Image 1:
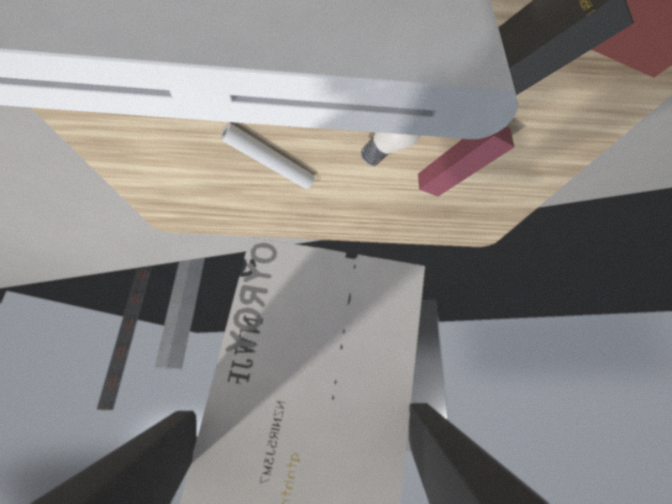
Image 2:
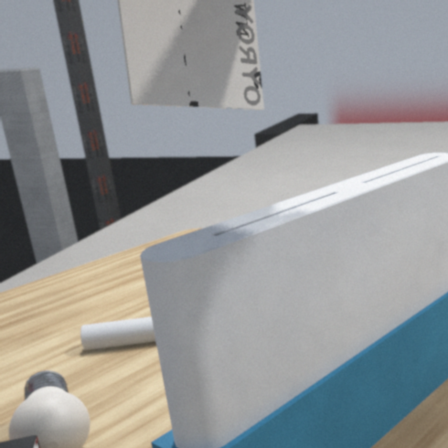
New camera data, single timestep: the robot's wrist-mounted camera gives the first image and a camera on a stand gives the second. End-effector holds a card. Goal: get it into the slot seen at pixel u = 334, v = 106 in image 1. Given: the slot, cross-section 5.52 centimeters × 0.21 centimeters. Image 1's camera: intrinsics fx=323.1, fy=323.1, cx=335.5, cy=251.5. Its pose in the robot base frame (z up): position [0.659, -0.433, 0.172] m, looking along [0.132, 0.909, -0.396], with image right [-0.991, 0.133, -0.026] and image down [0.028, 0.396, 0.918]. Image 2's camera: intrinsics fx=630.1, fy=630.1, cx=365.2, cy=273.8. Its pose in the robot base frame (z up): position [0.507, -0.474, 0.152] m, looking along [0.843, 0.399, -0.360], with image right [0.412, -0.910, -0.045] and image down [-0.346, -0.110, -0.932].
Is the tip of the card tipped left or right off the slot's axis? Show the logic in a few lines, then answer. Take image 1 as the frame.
Tip at (336, 251)
50 mm back along its center line: (303, 430)
If it were straight, that would be at (331, 438)
The difference has a component of 28.5 px left
At about 3.93 px/mm, that's 28.5 / 3.93 = 7.3 mm
Its rear end leans asin(7.3 / 50) = 8° that way, so its tip points right
Answer: right
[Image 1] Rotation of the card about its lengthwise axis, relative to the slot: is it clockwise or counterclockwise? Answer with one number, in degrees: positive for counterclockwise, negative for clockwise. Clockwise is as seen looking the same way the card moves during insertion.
3
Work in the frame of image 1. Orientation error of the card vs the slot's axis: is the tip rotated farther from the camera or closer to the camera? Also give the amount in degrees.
7° closer
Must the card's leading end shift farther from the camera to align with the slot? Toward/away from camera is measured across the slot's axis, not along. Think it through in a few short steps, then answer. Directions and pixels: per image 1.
Image 1: tip at (336, 251), slot at (334, 106)
Image 2: tip at (204, 107), slot at (281, 211)
Let g be the gap along the axis, d the offset away from image 1's camera, and s the offset to the right in image 1
s ≈ 1.9 mm
In image 1 it looks 40.4 mm out along the axis: 0.68 g + 0.74 d - 0.01 s = 40.4
In image 2 it looks 34.5 mm out along the axis: 0.97 g + 0.17 d - 0.19 s = 34.5
Solving: g = 31.4 mm, d = 25.7 mm
Answer: no
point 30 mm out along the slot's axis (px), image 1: (330, 201)
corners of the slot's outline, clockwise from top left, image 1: (231, 95), (434, 111), (431, 117), (232, 102)
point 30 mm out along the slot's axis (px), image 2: (271, 113)
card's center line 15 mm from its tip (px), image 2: (199, 57)
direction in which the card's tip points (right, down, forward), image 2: [0.07, 0.98, 0.18]
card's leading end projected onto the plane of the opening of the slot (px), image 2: (217, 204)
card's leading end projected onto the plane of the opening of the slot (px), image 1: (338, 167)
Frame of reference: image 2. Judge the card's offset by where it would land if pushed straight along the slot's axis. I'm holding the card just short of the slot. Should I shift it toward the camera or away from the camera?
I should shift it toward the camera.
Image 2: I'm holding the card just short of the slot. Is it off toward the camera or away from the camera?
It's off away from the camera.
